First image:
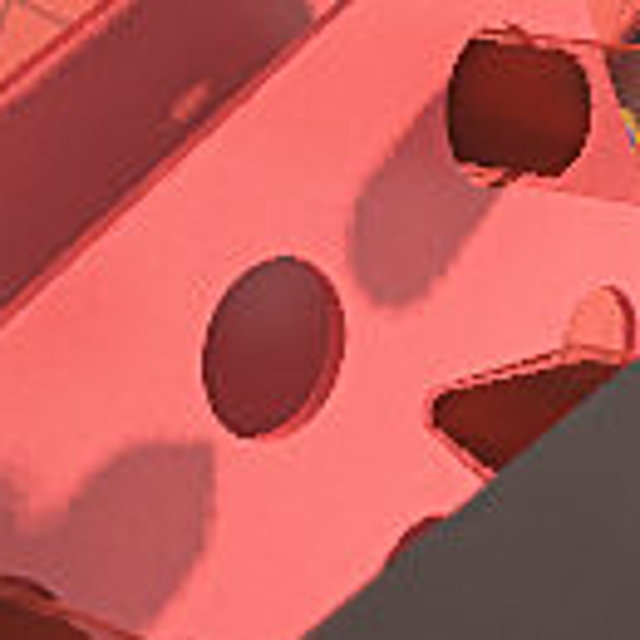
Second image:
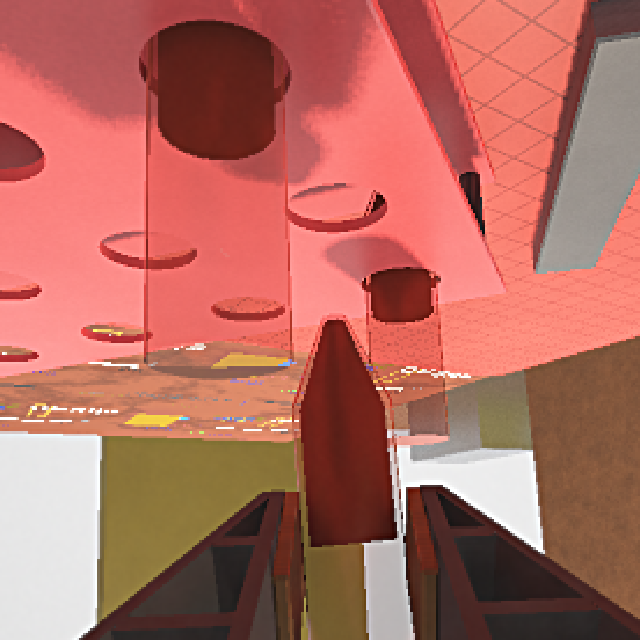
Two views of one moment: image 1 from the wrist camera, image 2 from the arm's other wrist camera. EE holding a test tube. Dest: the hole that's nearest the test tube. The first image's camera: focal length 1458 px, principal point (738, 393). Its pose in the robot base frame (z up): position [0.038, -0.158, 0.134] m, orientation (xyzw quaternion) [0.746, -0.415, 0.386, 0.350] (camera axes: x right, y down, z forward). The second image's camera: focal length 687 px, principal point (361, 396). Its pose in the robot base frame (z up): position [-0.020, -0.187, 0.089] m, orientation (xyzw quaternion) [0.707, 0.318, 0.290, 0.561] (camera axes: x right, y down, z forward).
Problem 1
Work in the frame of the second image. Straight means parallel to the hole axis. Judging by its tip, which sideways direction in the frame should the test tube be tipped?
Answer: Right
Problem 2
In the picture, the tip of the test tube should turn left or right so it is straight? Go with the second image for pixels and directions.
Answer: right
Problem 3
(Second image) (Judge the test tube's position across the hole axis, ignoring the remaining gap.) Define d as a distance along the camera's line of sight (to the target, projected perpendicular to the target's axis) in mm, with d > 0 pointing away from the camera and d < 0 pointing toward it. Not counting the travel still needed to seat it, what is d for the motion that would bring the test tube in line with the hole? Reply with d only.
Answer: 1
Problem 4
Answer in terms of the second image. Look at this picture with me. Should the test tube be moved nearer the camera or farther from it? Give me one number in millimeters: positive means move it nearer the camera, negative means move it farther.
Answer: -1 mm
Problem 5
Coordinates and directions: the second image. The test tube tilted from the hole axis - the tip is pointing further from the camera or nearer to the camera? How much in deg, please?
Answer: 0°
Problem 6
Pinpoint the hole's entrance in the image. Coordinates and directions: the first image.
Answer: (277, 350)
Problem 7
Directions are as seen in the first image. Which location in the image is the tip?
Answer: (435, 409)
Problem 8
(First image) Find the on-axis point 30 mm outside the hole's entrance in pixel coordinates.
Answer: (530, 416)
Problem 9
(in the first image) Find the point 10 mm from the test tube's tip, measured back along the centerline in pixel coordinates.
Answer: (525, 429)
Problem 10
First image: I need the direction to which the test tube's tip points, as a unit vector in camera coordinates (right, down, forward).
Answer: [-0.87, -0.17, 0.47]
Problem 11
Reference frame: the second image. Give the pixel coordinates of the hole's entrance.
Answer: (336, 209)
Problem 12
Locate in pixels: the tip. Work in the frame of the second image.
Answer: (334, 318)
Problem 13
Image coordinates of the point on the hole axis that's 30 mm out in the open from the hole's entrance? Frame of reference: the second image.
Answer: (344, 376)
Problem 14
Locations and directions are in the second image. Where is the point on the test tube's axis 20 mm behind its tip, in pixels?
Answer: (344, 435)
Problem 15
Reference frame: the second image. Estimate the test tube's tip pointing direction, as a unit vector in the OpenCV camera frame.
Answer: [-0.09, -0.98, 0.20]
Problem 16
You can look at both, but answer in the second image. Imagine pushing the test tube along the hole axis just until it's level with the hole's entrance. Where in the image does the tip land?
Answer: (328, 207)
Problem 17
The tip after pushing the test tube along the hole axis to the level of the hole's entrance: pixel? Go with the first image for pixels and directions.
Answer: (273, 365)
